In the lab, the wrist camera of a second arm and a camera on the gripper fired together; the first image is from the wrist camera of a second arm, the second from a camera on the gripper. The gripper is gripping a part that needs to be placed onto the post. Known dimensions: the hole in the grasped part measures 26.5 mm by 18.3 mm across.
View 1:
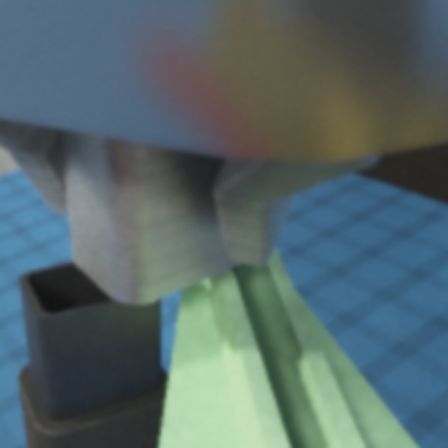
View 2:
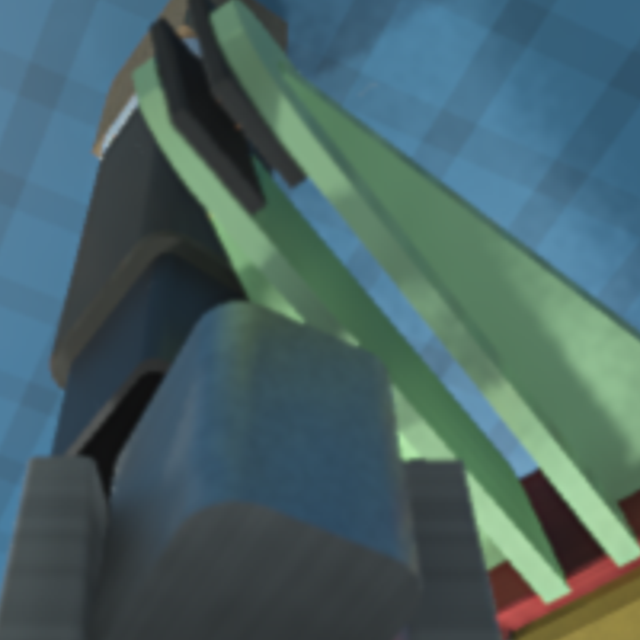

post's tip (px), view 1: x=88, y=281
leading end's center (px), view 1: x=163, y=253
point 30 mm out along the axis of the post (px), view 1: x=80, y=130
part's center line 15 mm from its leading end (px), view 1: x=162, y=180
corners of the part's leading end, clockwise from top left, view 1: x=63, y=253, x=191, y=207, x=269, y=253, x=127, y=314
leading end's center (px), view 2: x=249, y=429
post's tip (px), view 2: x=149, y=456
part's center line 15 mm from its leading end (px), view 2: x=247, y=524
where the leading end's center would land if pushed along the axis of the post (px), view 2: x=249, y=401
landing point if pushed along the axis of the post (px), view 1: x=163, y=277
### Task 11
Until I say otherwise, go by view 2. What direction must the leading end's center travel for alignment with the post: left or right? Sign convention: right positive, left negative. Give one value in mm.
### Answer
-11.0
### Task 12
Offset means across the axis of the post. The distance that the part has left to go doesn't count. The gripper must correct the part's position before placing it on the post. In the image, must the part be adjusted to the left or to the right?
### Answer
To the left
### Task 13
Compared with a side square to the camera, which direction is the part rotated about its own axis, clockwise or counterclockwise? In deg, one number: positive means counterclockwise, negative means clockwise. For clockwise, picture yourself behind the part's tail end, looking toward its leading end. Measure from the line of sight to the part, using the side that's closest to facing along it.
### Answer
-26
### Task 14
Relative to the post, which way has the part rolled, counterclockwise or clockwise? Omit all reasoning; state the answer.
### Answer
counterclockwise
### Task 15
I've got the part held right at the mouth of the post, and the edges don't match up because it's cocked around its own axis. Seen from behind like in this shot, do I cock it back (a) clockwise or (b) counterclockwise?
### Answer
a
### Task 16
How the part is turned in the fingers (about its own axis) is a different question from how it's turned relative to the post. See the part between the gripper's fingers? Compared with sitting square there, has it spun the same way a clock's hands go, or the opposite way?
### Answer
It has spun the same way as a clock's hands, by 27°.
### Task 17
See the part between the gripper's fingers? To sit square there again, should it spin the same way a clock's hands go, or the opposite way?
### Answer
It should spin the opposite way to a clock's hands, by 27°.
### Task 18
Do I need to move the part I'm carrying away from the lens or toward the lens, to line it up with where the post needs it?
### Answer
I need to move it away from the lens.
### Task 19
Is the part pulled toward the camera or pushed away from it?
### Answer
pulled
